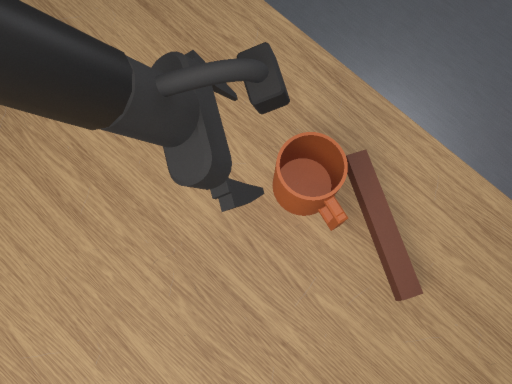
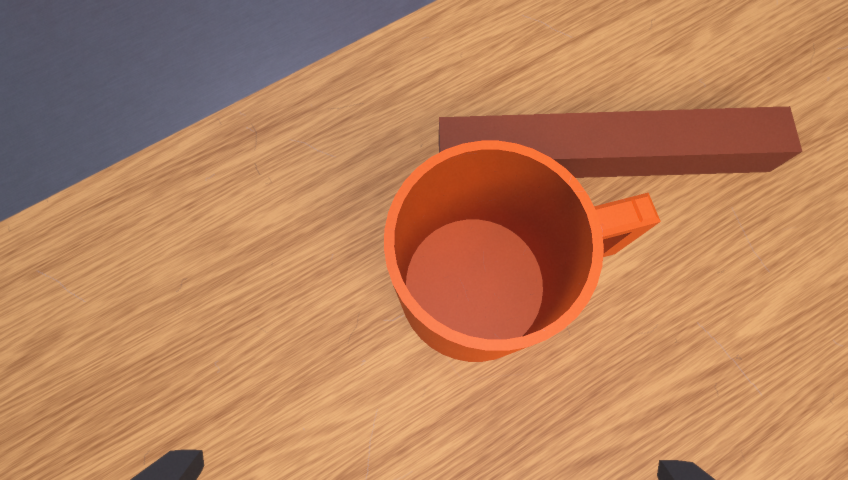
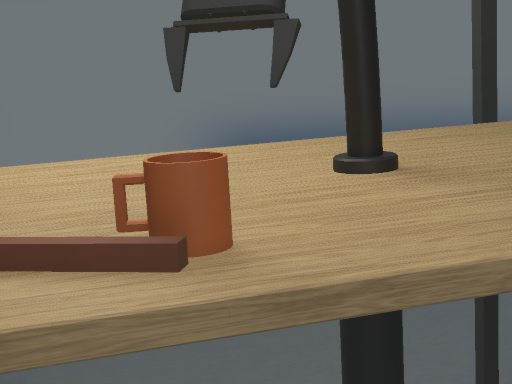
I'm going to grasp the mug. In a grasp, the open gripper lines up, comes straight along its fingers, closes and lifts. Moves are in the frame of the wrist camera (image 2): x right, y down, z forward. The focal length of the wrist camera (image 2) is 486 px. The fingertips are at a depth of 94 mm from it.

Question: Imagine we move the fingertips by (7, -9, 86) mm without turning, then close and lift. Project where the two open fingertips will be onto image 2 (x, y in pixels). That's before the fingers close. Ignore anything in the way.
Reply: (325, 330) and (563, 334)

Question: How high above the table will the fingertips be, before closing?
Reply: 56 mm

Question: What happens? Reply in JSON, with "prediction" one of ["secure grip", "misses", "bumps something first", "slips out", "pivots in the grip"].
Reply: {"prediction": "slips out"}
